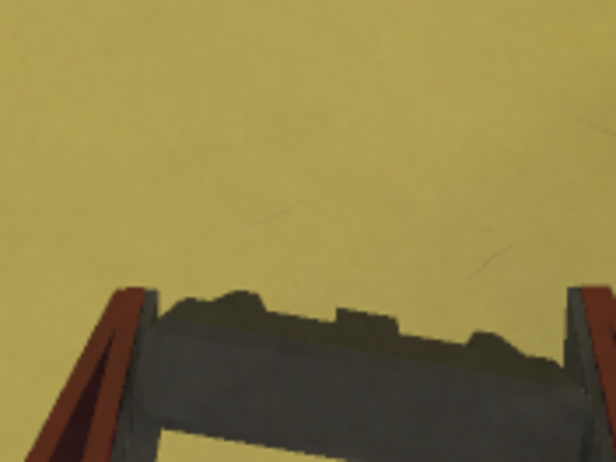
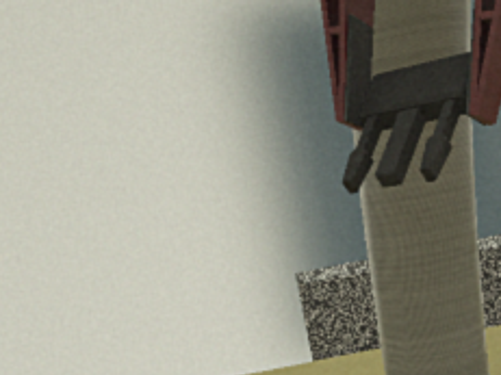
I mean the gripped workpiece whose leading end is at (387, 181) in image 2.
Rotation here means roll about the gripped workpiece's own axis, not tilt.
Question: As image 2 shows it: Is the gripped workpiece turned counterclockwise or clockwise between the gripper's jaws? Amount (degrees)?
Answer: Counterclockwise, 9°
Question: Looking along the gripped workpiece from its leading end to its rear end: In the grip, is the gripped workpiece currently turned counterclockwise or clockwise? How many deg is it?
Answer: Counterclockwise, 9°
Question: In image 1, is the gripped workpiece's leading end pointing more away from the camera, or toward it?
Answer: Away
